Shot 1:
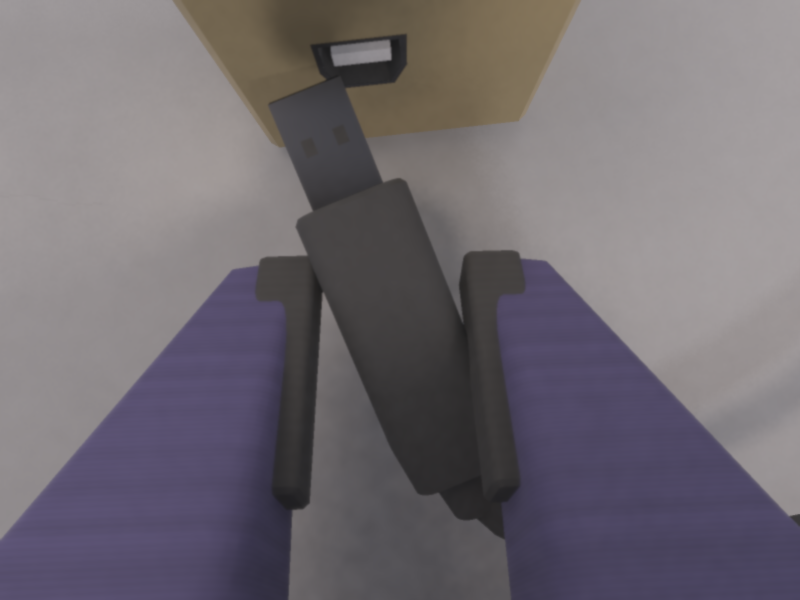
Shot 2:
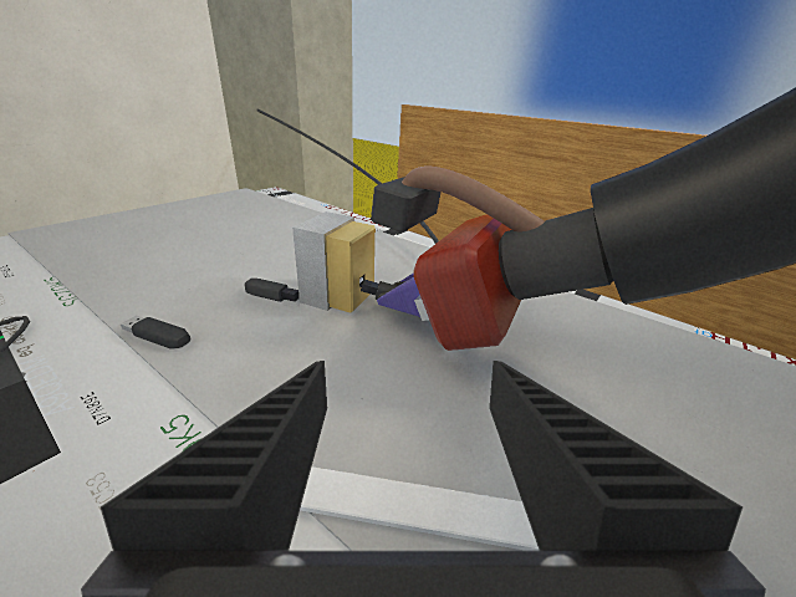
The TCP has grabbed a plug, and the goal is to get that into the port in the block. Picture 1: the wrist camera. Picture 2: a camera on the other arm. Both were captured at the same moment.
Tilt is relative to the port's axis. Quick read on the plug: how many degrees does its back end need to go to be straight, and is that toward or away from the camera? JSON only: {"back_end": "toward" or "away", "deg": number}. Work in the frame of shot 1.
{"back_end": "toward", "deg": 10}
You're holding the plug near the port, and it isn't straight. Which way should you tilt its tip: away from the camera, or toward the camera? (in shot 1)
away
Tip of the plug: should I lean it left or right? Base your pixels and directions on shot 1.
Right.
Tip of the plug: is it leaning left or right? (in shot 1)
Left.
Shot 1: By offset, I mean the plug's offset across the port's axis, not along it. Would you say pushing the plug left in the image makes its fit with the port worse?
Yes
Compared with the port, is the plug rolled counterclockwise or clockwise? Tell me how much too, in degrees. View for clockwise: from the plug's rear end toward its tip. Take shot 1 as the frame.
2° clockwise
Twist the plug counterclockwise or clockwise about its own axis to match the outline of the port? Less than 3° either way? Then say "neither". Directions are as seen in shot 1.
neither
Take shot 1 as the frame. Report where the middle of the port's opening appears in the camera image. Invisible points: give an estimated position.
[362, 64]
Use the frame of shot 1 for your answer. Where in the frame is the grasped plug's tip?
[307, 98]
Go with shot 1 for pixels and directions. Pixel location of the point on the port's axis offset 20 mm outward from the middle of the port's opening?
[380, 242]
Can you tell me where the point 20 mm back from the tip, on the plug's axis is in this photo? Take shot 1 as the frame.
[377, 268]
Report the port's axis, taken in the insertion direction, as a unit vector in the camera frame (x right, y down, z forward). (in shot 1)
[-0.10, -0.99, 0.09]
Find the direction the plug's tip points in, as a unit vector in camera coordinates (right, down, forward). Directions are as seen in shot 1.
[-0.38, -0.92, -0.11]
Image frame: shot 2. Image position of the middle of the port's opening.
[362, 281]
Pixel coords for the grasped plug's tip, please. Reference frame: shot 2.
[362, 285]
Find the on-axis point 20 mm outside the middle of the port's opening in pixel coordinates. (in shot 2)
[385, 287]
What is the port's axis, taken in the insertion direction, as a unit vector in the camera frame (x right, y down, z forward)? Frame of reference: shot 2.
[-0.92, -0.25, 0.31]
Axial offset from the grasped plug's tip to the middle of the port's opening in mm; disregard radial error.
3 mm
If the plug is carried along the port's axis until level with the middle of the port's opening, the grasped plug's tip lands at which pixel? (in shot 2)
[358, 284]
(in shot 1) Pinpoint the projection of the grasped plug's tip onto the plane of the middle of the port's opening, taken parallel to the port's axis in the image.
[305, 70]
